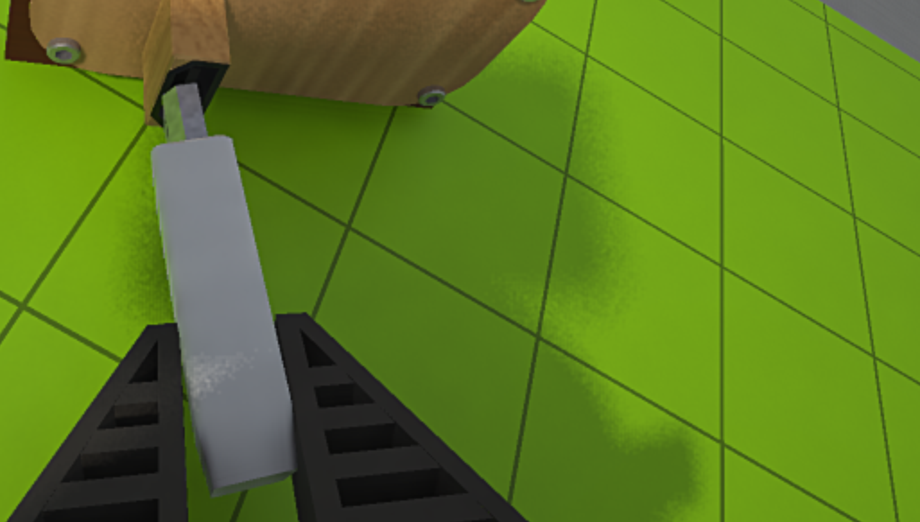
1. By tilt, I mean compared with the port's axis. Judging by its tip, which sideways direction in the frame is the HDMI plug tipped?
Left
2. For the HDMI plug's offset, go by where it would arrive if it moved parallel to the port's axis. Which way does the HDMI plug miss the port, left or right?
left
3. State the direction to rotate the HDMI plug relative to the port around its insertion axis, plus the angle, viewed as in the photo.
clockwise, 15°
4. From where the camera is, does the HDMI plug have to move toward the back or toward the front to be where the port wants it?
front
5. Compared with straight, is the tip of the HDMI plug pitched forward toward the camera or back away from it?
The tip is pitched forward toward the camera.
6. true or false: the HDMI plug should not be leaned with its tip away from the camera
false
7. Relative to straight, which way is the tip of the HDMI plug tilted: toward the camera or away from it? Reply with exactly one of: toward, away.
toward
